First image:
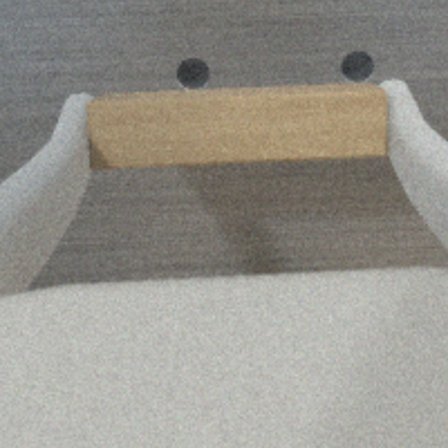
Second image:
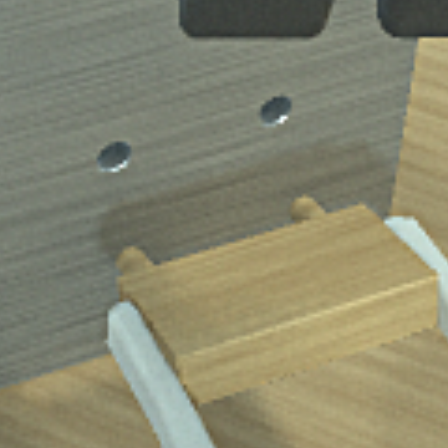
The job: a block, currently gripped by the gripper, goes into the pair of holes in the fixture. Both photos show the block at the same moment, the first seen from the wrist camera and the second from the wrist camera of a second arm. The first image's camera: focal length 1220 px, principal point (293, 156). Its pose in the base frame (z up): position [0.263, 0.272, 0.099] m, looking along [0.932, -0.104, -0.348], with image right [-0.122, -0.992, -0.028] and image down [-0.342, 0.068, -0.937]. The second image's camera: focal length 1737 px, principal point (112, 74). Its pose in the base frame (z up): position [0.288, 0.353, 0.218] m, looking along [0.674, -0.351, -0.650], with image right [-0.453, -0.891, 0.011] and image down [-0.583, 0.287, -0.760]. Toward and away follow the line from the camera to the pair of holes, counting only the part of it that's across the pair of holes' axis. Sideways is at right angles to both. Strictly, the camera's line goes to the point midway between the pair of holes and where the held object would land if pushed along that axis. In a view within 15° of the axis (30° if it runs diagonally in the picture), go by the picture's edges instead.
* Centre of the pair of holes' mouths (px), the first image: (275, 71)
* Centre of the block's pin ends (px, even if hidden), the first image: (240, 112)
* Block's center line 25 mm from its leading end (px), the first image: (238, 127)
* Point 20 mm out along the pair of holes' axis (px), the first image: (281, 109)
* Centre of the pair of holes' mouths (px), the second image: (196, 133)
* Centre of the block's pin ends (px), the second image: (215, 232)
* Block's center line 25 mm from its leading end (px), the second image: (298, 325)
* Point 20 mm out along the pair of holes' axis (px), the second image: (257, 222)
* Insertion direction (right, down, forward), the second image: [-0.39, -0.60, 0.70]
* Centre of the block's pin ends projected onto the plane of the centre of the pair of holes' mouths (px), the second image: (159, 146)
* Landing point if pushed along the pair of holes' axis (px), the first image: (238, 75)
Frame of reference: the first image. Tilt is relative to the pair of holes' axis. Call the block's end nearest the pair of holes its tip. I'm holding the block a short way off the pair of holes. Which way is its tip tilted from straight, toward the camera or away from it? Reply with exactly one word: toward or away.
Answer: away
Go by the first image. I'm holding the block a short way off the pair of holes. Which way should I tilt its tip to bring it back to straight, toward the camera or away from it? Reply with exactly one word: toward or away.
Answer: toward
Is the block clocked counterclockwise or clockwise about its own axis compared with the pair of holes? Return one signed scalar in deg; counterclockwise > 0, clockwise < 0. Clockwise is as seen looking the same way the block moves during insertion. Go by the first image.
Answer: 0
